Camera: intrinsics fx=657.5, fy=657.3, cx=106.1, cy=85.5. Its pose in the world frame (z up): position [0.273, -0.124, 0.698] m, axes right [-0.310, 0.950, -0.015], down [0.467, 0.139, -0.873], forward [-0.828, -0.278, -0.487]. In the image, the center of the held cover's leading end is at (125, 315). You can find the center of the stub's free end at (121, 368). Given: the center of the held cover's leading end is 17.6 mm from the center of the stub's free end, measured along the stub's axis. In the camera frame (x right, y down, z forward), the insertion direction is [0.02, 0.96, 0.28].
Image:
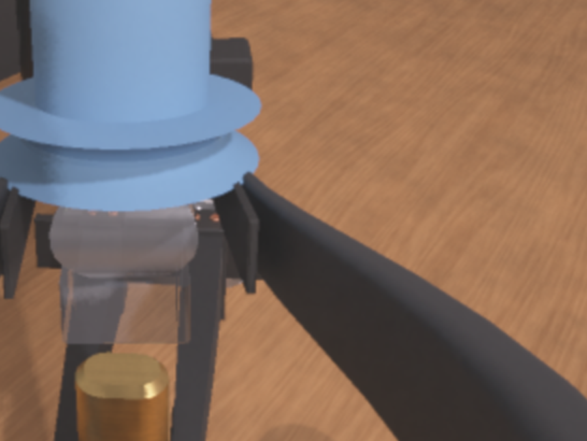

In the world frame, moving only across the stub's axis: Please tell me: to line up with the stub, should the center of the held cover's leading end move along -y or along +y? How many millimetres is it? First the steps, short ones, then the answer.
Move right ≈ -1.2 mm, along [-0.30, 0.95, 0.01]
Move to the far side ≈ 4.2 mm, along [-0.93, -0.29, -0.23]
y: -1.2 × 0.95 + 4.2 × -0.29 = -2.4 mm
Final answer: 2.4 mm -y
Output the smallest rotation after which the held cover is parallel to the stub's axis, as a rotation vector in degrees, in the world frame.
[0, 0, 0]
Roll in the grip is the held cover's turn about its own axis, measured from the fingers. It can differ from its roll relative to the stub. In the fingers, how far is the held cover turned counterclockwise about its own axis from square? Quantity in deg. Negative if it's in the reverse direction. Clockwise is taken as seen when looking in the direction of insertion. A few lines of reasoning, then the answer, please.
Across its leading end, its midline runs from (65, 315) to (186, 315)
Square in the fingers, that would run from (65, 316) to (186, 314)
So it's rolled about 2° clockwise
Final answer: -2
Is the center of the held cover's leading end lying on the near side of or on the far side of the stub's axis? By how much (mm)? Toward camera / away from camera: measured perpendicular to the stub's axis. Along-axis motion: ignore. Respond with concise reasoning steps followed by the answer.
Leading end at (125, 315), stub at (121, 368)
Gap along the axis ≈ 17.6 mm
Pushed straight on, it lands at (127, 380)
Its miss has a component of 12.6 px to the near side
Scale that way ≈ 2.96 px/mm
Offset = 12.6 / 2.96 = 4.3 mm
Final answer: 4.3 mm to the near side
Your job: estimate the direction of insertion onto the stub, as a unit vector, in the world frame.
[0.21, 0.08, -0.97]
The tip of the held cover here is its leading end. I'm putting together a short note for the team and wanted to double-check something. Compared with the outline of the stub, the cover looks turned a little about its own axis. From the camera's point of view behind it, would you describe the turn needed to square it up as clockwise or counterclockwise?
Clockwise
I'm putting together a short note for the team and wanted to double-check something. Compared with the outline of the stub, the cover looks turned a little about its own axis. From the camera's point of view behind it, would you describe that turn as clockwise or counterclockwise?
Counterclockwise
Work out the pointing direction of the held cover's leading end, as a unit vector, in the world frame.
[0.21, 0.08, -0.97]
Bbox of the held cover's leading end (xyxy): [61, 289, 191, 344]
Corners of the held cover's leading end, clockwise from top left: (68, 290), (183, 289), (191, 344), (61, 344)
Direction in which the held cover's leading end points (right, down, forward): [0.02, 0.96, 0.28]
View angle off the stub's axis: 51 deg
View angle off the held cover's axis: 55 deg
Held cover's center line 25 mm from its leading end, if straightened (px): (124, 215)
